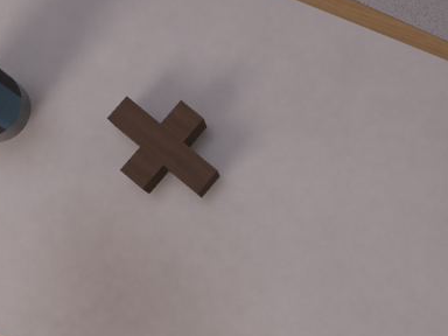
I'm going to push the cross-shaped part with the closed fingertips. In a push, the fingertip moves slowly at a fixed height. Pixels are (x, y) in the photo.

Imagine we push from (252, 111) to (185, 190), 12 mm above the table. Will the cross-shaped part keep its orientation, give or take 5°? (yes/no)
no
